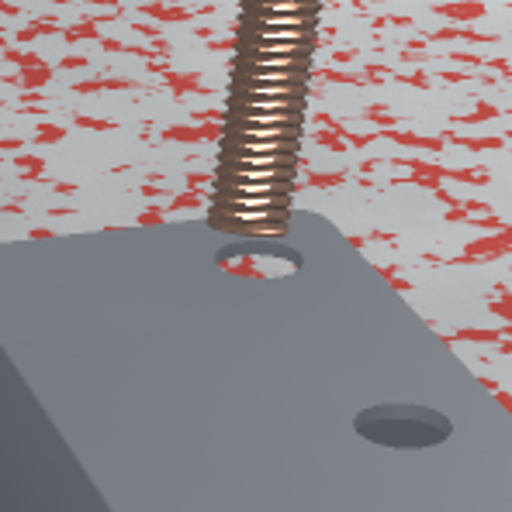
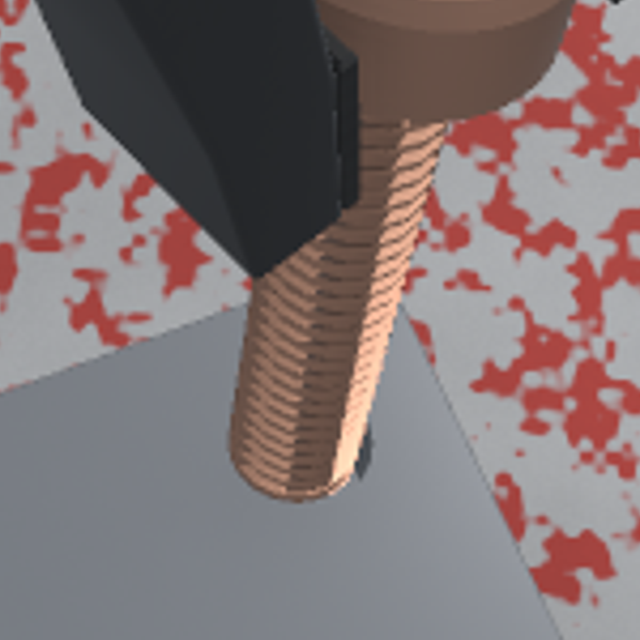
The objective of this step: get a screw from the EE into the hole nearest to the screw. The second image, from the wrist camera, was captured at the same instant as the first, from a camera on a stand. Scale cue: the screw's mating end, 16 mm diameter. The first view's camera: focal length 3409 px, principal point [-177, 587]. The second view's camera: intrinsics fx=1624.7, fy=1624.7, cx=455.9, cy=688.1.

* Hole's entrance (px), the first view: [258, 259]
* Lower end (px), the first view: [246, 228]
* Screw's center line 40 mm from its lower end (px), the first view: [279, 13]
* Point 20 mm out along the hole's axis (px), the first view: [263, 160]
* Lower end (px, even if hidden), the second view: [291, 451]
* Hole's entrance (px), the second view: [307, 443]
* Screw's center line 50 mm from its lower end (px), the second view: [354, 157]
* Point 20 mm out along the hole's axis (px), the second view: [315, 382]
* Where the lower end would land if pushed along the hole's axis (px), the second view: [289, 472]
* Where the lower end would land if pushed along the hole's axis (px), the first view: [244, 267]

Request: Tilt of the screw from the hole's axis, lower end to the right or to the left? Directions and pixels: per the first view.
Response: Left

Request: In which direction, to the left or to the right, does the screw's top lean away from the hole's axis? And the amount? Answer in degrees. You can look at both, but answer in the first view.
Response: Right, 5.6 degrees

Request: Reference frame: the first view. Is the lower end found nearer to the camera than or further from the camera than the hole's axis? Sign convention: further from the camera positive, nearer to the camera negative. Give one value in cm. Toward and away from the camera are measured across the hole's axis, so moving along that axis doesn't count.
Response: -0.4

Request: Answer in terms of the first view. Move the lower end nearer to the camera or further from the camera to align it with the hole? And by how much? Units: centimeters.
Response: Further, 0.4 cm

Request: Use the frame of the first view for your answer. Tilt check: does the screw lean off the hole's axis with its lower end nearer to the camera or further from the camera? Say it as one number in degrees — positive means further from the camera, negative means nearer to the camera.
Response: -13.8
